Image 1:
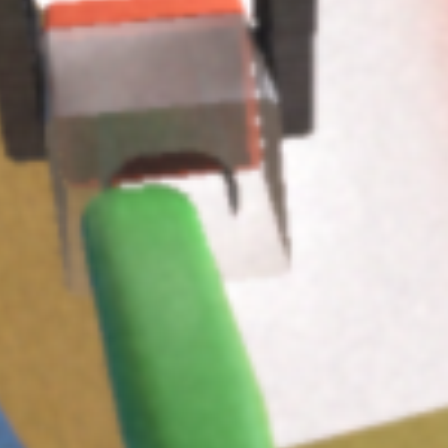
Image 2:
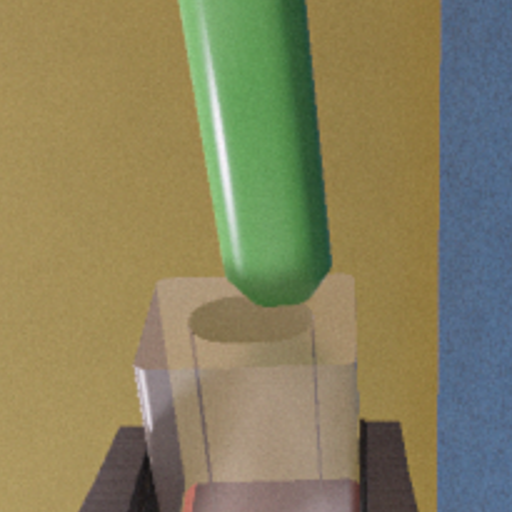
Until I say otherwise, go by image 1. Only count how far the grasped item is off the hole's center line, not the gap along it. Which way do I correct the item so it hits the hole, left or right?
right
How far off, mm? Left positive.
4 mm
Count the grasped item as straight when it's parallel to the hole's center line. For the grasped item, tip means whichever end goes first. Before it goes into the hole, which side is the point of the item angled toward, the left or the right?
It's angled toward the left.
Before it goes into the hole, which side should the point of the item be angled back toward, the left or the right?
It should be angled back toward the right.
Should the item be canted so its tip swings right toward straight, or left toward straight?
Right
